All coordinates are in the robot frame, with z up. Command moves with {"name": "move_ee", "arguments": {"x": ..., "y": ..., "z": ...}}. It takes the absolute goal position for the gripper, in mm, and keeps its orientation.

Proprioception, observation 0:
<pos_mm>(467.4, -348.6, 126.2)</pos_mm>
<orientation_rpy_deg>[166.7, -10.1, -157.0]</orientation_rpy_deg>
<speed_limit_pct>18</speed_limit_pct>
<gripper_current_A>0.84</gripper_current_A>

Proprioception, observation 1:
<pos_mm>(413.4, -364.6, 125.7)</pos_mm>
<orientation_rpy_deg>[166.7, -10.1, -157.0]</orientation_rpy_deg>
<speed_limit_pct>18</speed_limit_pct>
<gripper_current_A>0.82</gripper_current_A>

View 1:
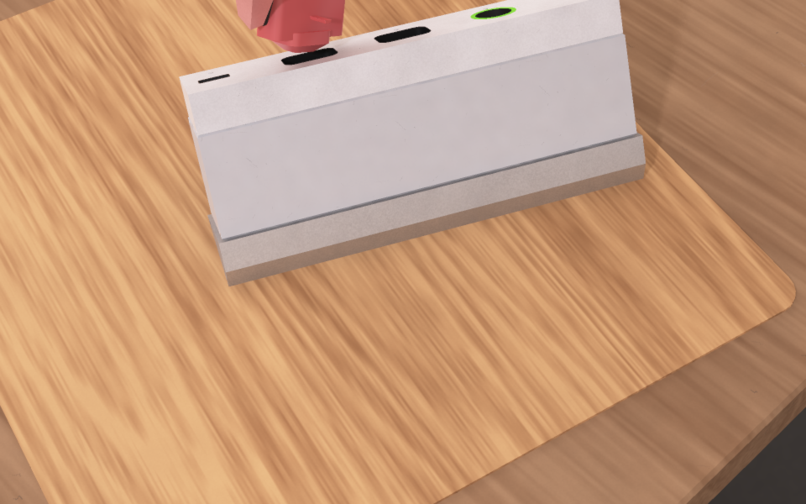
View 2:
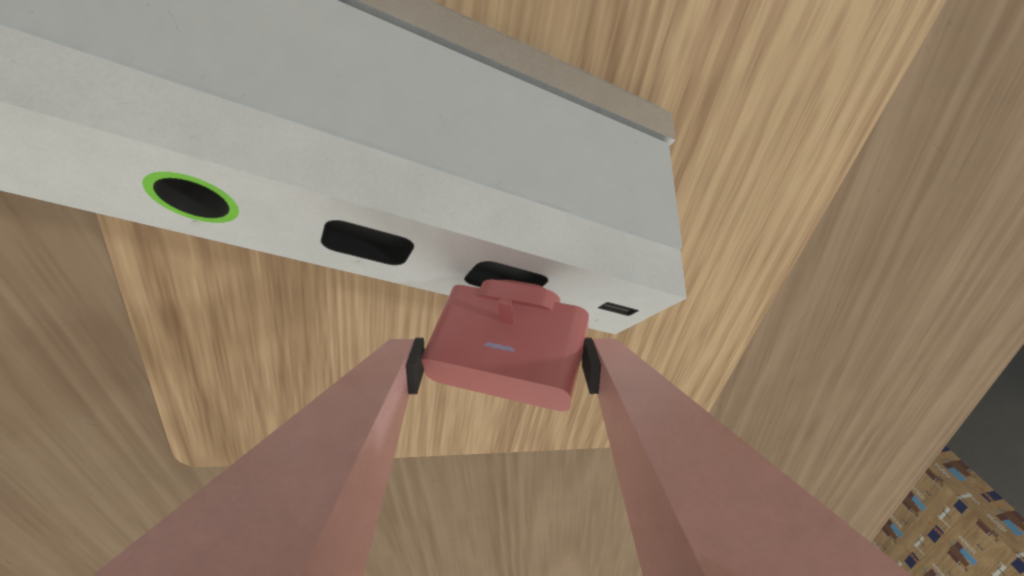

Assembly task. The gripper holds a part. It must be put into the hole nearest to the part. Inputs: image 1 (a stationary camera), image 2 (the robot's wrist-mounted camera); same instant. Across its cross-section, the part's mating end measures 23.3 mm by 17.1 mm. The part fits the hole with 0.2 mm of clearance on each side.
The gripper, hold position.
{"name": "move_ee", "arguments": {"x": 413.4, "y": -364.6, "z": 125.7}}
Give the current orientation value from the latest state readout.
[166.7, -10.1, -157.0]
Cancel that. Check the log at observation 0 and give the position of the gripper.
(467.4, -348.6, 126.2)
